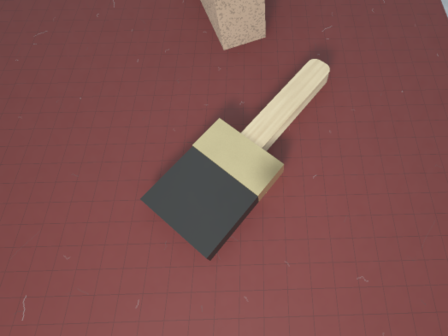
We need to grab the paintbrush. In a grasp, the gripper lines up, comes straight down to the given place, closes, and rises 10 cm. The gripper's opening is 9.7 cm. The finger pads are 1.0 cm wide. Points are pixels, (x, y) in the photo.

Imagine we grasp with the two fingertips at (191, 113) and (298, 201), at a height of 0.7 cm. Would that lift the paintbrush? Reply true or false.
true
